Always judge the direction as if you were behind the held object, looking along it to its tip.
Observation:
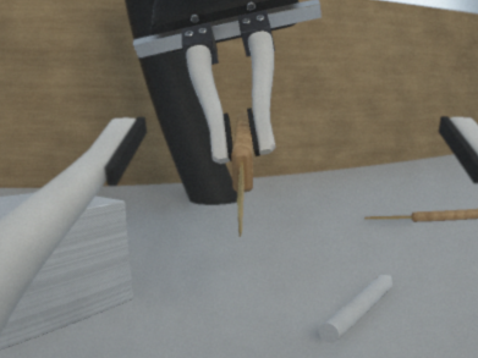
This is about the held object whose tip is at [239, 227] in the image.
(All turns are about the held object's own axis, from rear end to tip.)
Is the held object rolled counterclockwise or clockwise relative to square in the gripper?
Counterclockwise
